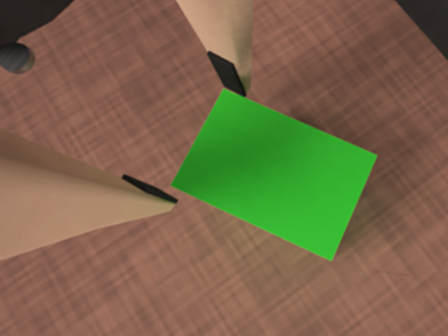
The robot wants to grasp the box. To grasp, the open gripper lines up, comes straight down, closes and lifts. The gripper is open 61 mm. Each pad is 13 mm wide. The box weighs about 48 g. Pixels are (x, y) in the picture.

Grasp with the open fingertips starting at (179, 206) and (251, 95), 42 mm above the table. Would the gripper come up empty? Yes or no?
No
